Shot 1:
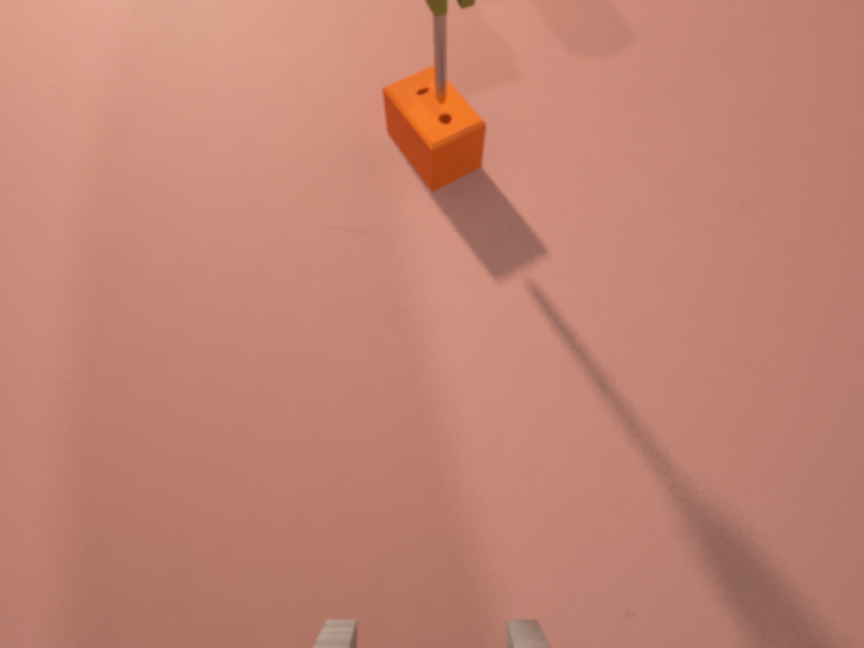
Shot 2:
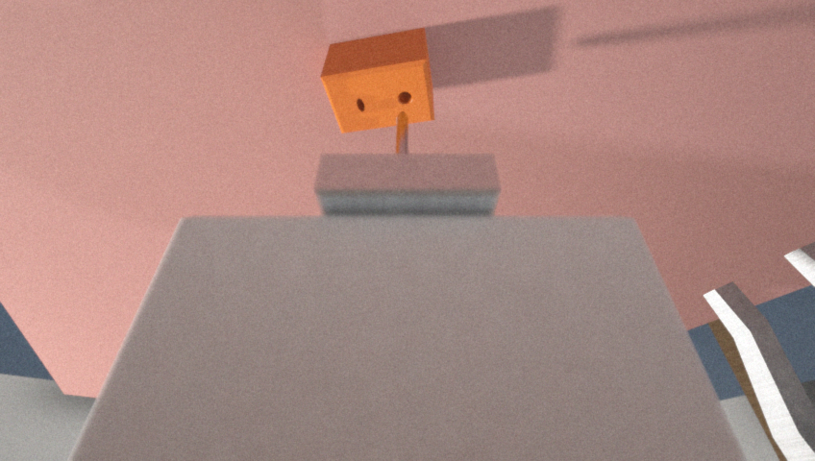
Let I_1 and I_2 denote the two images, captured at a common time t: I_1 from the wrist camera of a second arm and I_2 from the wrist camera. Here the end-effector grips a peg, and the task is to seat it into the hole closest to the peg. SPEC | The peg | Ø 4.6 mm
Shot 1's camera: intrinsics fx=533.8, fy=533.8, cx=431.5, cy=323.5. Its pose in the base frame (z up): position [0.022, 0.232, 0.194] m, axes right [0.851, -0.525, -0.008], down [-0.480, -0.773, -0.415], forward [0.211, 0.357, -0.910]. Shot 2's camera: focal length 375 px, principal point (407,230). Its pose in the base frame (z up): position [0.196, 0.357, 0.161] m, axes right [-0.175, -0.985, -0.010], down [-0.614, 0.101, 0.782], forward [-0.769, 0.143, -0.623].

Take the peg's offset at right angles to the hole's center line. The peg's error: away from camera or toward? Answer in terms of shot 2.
Away from the camera.
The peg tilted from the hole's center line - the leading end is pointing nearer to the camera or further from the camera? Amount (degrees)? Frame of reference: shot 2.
nearer, 2 deg
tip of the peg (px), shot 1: (441,101)
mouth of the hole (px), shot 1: (445,118)
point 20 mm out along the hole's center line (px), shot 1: (446,78)
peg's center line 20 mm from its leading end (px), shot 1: (440,59)
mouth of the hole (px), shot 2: (405,98)
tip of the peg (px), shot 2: (402,114)
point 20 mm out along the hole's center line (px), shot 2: (404,129)
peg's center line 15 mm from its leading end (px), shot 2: (402,140)
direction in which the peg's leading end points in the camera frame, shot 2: [0.00, -0.80, 0.60]
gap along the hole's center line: 8.5 mm
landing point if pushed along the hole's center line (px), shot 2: (402,102)
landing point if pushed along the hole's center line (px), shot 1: (441,118)
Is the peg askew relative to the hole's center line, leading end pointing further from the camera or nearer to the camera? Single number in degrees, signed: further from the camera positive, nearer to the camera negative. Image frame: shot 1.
1
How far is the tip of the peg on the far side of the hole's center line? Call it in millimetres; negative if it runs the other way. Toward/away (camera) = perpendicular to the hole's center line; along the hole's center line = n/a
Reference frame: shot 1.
0.2
